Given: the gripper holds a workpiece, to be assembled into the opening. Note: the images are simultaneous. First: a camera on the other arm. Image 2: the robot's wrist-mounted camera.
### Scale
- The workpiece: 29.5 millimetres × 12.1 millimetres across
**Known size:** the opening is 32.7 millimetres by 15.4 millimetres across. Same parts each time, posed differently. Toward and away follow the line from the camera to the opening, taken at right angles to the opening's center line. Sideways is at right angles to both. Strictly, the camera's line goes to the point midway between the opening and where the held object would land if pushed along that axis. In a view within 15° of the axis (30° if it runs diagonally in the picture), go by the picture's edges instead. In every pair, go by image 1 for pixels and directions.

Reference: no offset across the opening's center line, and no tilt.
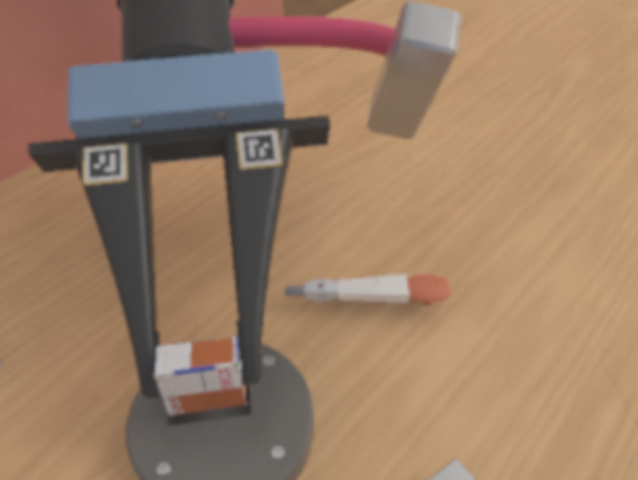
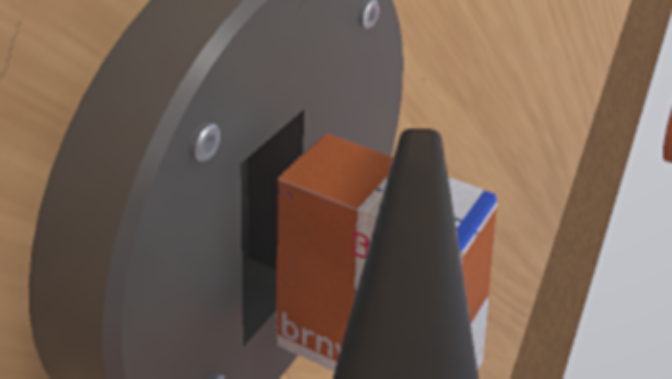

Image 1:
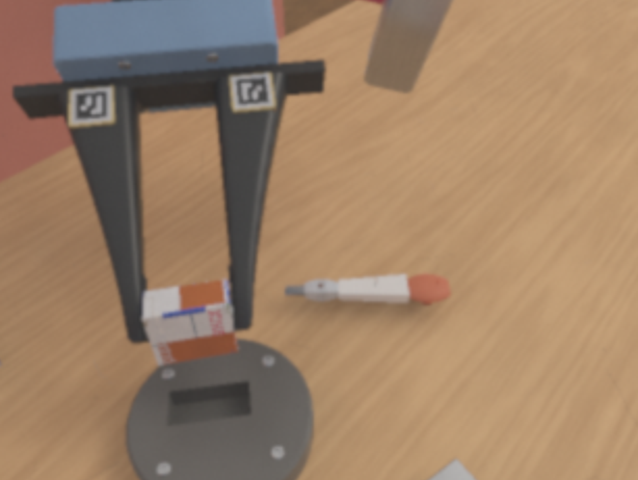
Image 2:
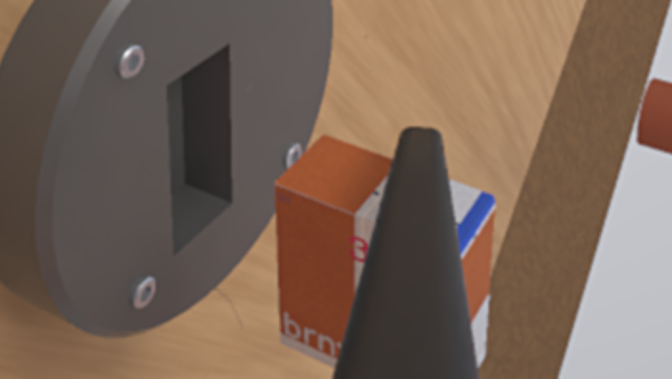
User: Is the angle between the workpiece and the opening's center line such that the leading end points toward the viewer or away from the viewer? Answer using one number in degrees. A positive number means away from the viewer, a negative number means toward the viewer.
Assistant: 0
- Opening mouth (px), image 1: (209, 402)

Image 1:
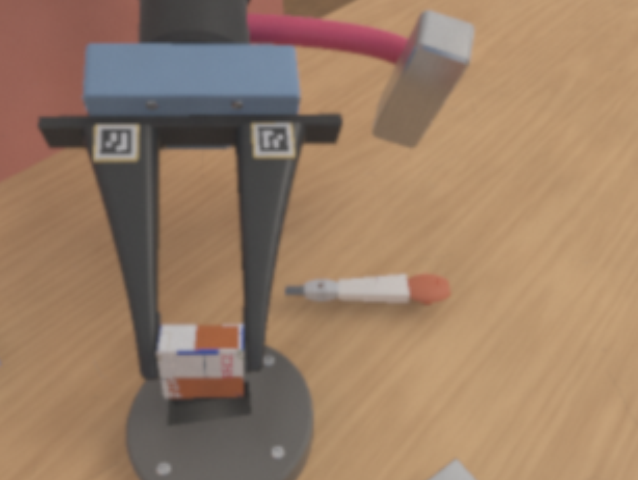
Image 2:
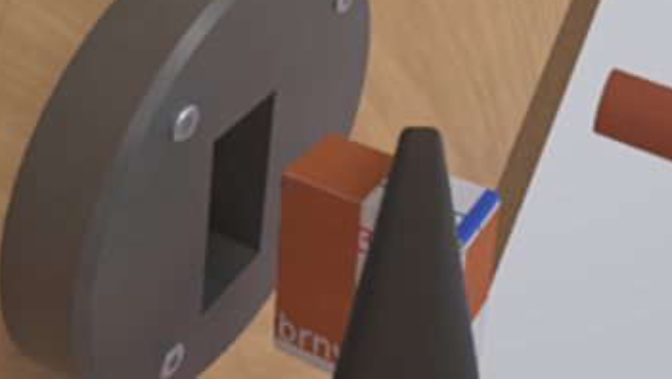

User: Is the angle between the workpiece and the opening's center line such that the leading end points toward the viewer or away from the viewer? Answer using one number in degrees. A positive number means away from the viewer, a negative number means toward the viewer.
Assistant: -1
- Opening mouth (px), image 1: (209, 402)
